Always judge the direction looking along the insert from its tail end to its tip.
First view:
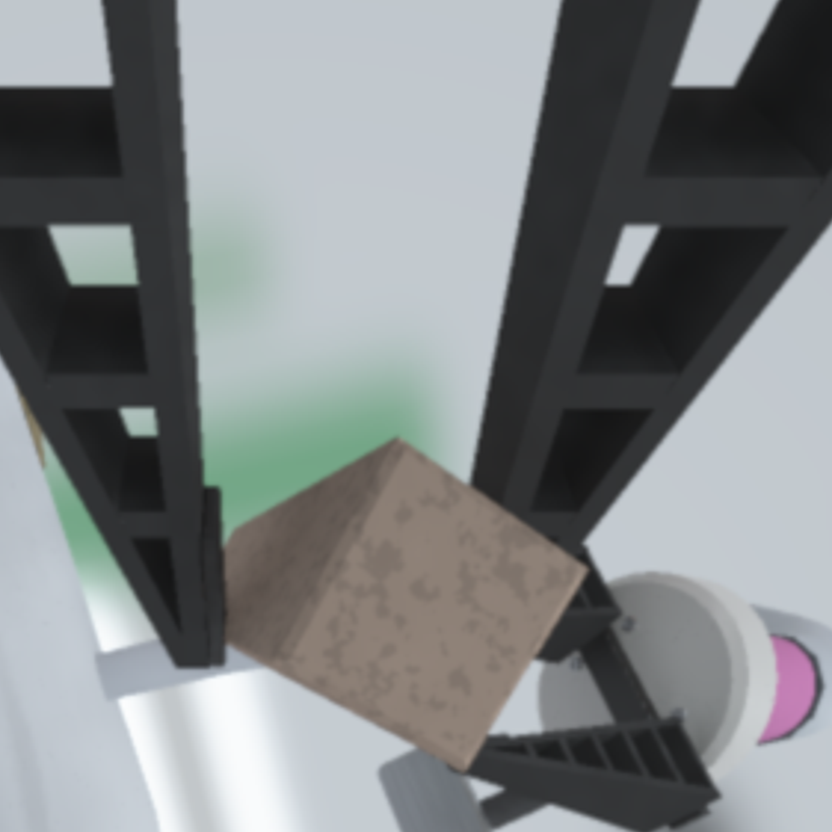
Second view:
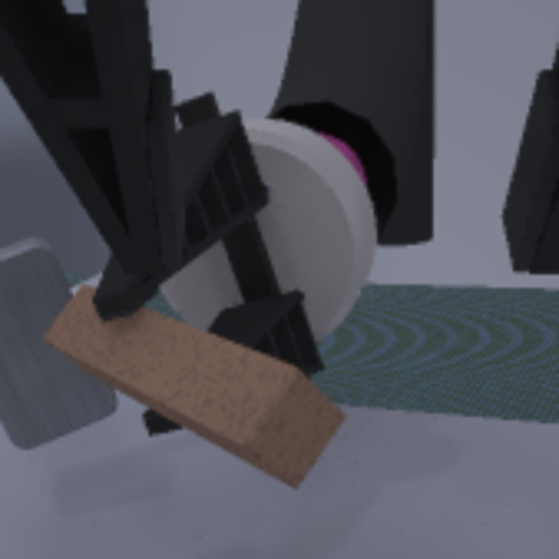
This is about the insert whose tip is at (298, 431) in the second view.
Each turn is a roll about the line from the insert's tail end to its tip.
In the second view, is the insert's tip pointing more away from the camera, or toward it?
Toward
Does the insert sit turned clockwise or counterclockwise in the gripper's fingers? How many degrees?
Clockwise, 30°
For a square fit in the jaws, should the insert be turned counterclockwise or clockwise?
Counterclockwise
